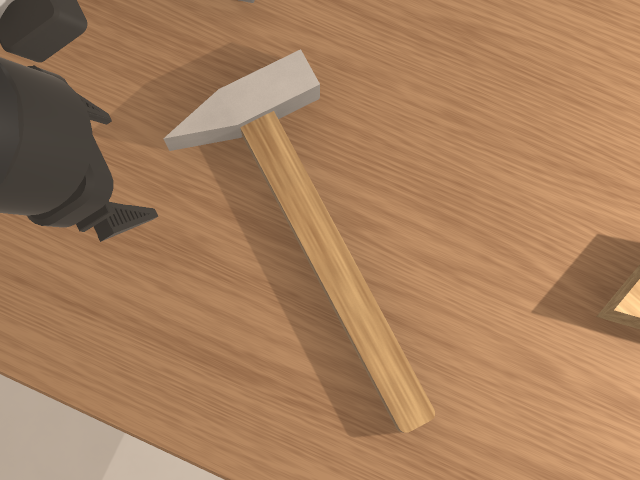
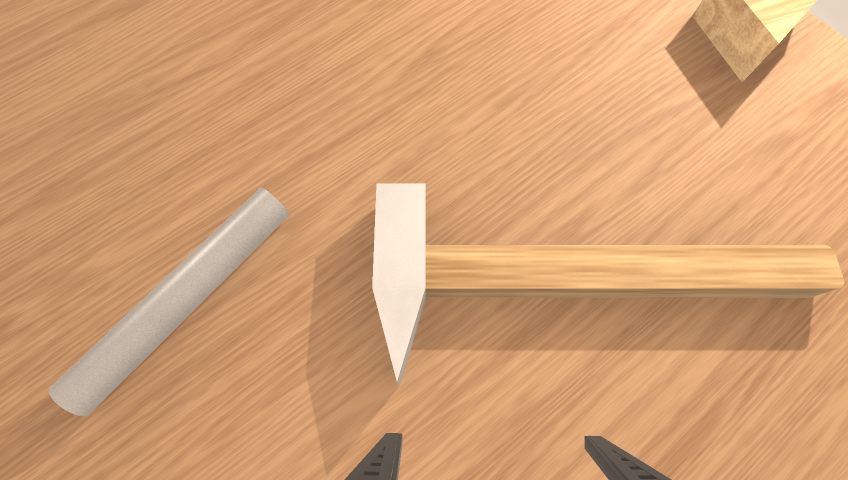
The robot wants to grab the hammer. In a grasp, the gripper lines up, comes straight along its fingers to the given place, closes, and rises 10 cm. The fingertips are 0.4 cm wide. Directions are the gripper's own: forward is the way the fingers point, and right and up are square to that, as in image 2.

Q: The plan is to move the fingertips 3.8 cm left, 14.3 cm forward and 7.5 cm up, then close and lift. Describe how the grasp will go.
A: It's held firmly, and lifts cleanly.

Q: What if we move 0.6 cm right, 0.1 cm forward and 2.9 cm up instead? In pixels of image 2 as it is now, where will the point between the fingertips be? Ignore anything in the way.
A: (512, 354)

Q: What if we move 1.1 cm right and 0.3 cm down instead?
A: (525, 449)

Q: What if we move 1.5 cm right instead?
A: (537, 441)
